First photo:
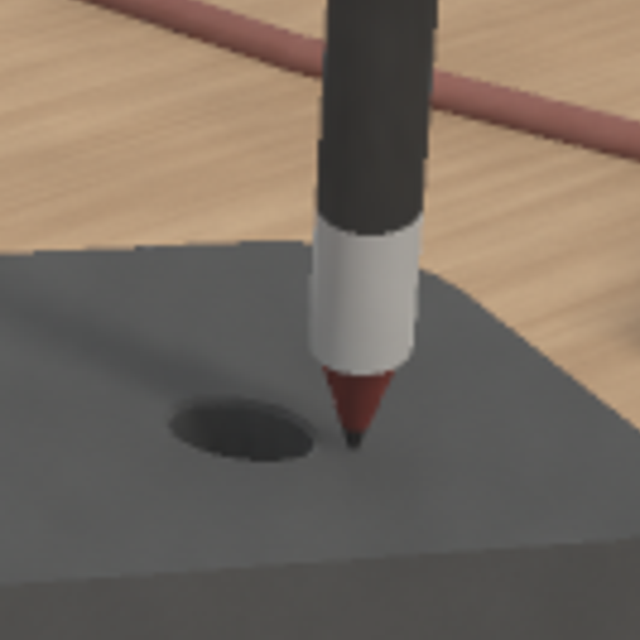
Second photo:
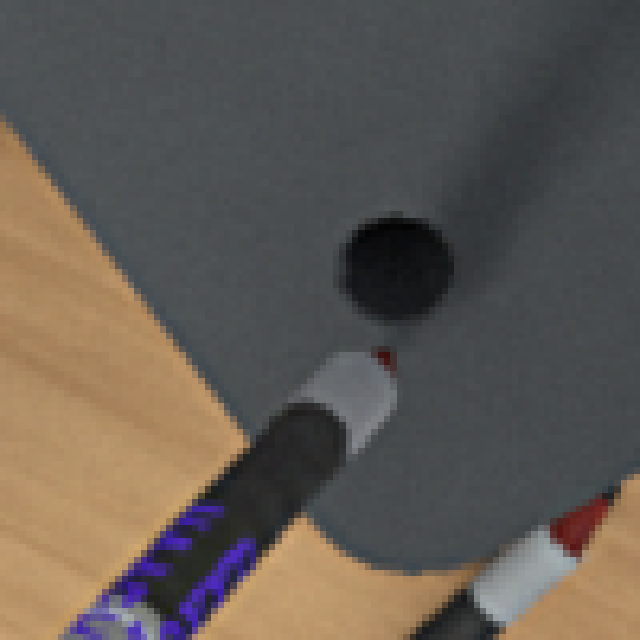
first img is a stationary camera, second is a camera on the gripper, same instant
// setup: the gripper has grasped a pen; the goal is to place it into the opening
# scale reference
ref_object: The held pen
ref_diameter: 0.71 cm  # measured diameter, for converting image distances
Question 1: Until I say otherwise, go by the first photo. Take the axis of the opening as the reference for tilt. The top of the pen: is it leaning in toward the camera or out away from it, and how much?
In toward the camera, 17 degrees
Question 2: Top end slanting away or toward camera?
toward
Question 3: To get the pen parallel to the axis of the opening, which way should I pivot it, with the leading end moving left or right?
left
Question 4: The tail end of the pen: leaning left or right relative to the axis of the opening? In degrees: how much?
5 degrees left
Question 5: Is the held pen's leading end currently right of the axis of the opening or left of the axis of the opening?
right
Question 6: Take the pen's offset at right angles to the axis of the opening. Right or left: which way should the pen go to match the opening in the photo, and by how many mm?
Left, 7.8 mm
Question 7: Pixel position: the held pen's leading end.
[353, 447]
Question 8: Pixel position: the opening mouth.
[241, 428]
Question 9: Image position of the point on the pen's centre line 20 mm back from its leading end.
[368, 215]
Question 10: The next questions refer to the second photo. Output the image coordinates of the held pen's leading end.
[391, 350]
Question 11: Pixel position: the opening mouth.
[396, 270]
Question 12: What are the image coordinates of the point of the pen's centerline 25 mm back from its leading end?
[293, 459]
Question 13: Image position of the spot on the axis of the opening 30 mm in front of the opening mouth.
[389, 433]
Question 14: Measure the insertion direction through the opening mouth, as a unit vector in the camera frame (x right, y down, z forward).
[0.22, -0.35, 0.91]
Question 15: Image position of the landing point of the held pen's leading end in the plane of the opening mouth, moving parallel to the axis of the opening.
[391, 349]
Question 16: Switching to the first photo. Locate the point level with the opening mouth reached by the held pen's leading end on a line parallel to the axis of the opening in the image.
[353, 450]
